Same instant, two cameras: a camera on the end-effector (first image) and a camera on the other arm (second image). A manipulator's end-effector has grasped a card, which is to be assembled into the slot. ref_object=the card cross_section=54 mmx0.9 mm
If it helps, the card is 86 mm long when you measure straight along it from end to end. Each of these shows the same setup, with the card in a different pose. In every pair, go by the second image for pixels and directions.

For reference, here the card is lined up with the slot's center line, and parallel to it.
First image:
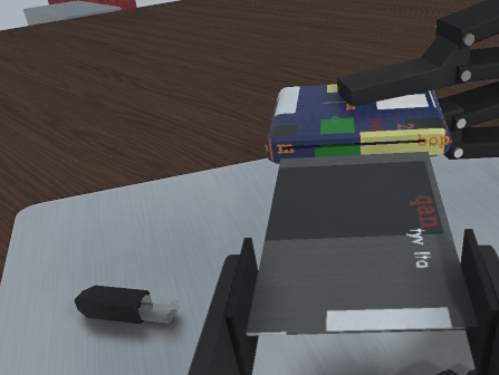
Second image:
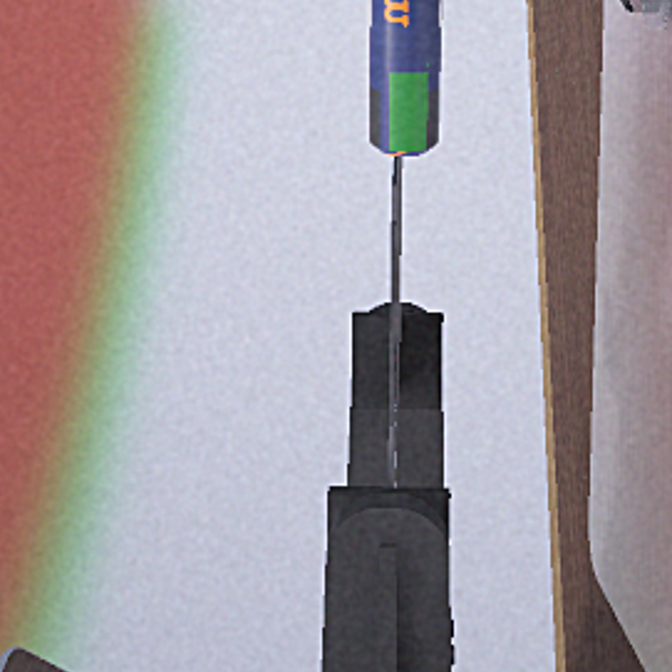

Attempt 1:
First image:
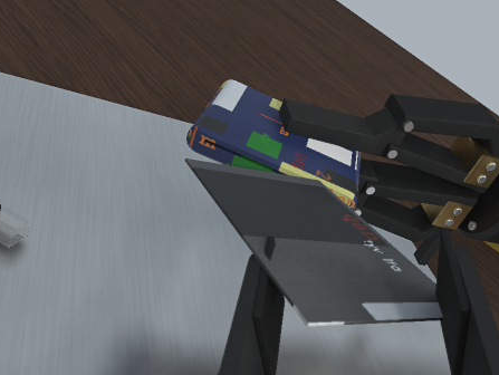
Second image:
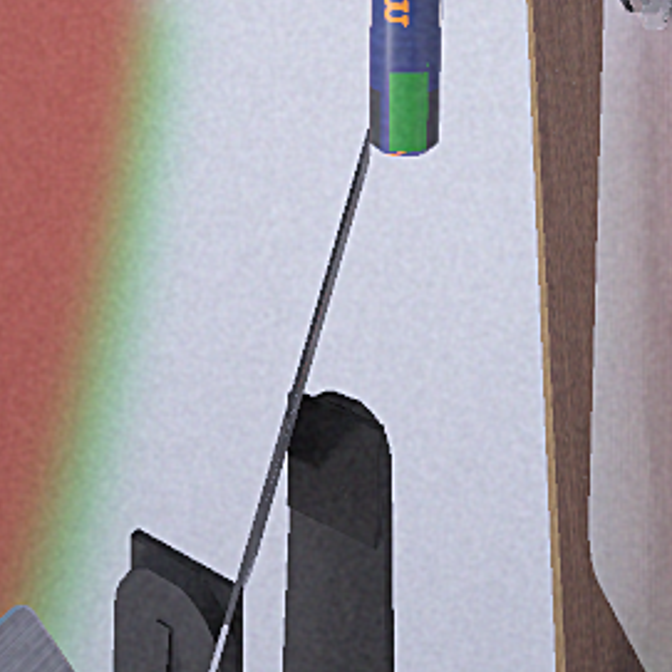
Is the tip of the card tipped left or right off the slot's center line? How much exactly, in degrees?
15 degrees right

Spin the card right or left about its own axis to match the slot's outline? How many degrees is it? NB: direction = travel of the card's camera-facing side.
0 degrees

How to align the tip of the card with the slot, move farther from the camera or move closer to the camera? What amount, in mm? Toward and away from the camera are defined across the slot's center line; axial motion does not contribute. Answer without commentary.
4.9 mm closer

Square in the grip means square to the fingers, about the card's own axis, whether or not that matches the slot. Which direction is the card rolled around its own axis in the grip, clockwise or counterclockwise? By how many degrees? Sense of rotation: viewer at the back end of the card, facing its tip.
28 degrees clockwise

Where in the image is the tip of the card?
[369, 146]

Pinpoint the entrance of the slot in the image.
[399, 84]

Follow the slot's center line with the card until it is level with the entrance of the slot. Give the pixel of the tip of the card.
[369, 77]

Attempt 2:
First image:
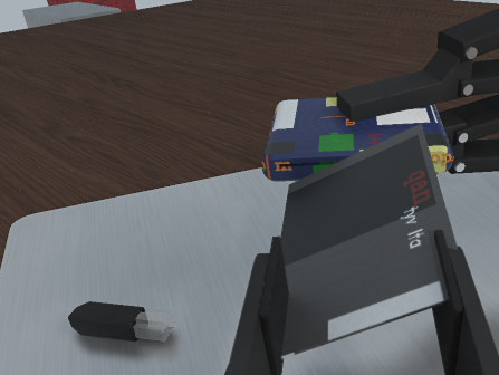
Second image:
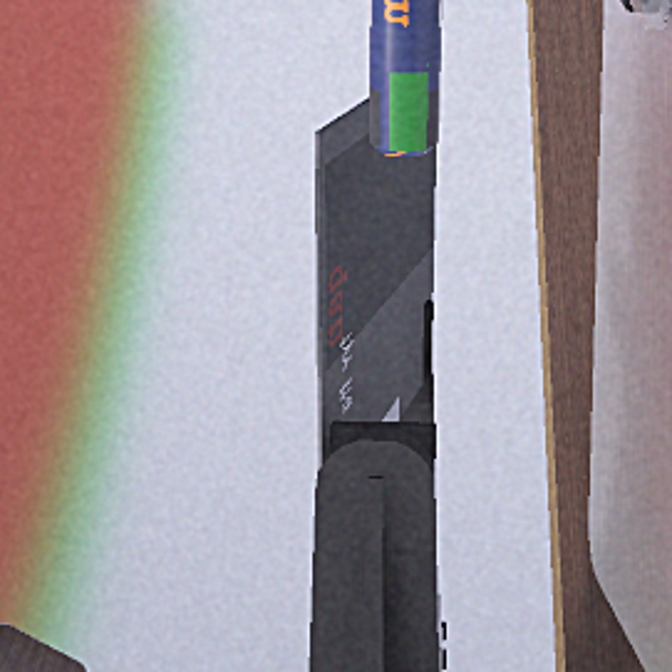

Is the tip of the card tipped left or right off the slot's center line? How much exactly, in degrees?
0 degrees

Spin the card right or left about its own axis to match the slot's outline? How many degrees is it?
25 degrees right

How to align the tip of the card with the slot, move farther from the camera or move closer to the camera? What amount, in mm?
0.0 mm

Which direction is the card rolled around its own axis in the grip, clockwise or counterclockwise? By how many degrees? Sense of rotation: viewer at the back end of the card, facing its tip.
25 degrees counterclockwise

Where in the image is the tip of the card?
[385, 87]

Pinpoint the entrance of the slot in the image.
[399, 84]

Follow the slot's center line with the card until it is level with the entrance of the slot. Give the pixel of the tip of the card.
[385, 84]

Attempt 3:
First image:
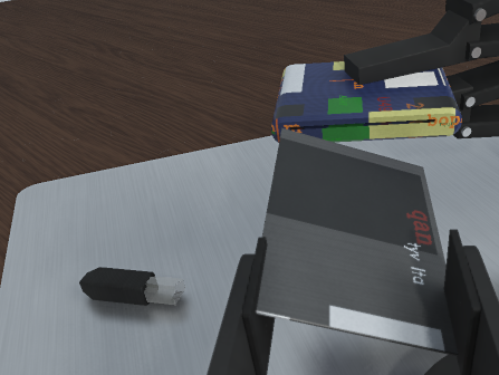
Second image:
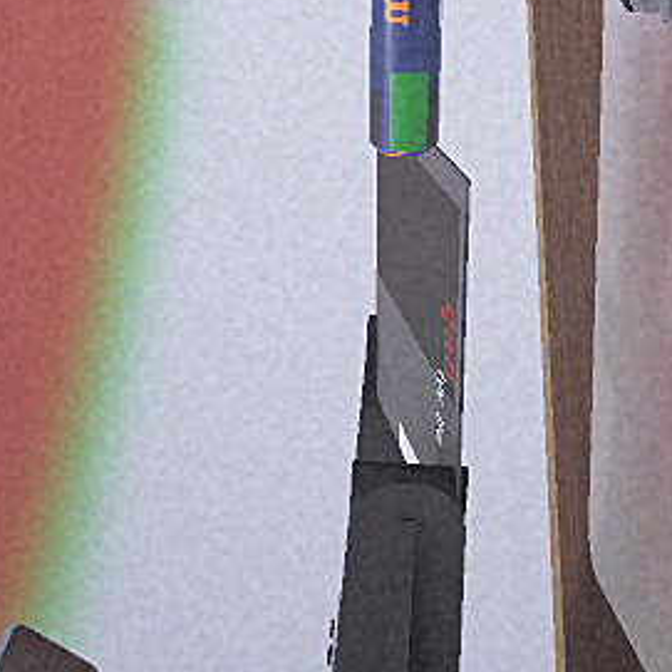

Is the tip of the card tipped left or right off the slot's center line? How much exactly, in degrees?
0 degrees

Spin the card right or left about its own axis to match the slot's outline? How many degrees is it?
21 degrees left

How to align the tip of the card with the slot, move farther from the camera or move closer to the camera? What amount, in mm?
3.2 mm closer

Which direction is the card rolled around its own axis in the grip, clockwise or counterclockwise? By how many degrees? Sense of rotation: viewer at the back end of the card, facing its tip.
21 degrees clockwise

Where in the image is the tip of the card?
[417, 126]

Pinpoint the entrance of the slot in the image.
[399, 84]

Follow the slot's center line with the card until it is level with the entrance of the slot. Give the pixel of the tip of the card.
[418, 80]
